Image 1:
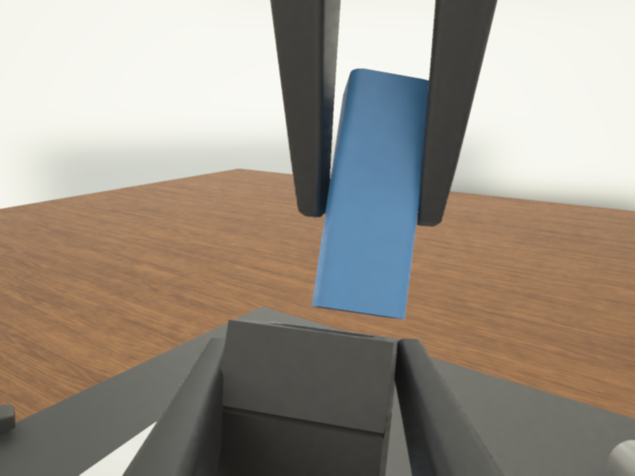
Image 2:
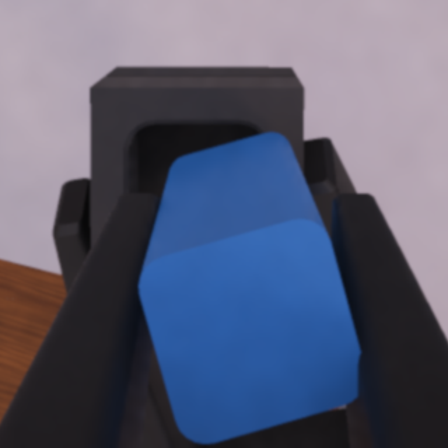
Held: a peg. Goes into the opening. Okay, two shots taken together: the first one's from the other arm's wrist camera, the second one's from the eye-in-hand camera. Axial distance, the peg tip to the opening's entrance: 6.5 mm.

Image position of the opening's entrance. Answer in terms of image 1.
(323, 330)
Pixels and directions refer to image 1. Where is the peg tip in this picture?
(355, 312)
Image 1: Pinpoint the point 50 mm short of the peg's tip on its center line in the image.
(377, 152)
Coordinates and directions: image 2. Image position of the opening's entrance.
(197, 193)
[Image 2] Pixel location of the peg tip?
(241, 204)
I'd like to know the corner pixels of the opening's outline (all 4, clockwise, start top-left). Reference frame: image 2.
(127, 124), (266, 124), (266, 261), (128, 261)
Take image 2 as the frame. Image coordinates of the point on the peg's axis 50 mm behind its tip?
(248, 281)
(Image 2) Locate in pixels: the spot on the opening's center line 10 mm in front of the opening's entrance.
(195, 204)
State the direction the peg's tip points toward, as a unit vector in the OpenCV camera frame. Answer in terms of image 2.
[-0.05, -0.05, 1.00]
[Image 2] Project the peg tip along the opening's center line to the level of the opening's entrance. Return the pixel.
(241, 196)
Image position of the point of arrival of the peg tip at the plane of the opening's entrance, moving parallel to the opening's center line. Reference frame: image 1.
(353, 334)
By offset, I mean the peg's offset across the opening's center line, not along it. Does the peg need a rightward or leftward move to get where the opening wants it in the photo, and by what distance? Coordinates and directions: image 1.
Leftward, 9 mm
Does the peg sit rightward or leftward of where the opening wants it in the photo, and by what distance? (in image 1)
Rightward, 9 mm
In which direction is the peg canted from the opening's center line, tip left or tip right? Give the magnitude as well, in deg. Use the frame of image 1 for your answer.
left, 1°
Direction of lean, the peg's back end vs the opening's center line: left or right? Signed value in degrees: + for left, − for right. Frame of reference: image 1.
-1
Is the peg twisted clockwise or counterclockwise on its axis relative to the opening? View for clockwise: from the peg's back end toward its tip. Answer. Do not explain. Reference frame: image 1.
counterclockwise
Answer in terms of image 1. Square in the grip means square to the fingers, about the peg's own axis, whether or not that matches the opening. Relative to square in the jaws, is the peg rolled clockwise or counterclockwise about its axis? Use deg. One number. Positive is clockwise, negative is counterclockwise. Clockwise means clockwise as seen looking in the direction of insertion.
-15
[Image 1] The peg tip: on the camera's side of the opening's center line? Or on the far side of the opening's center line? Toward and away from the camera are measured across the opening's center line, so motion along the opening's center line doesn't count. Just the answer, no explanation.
camera's side
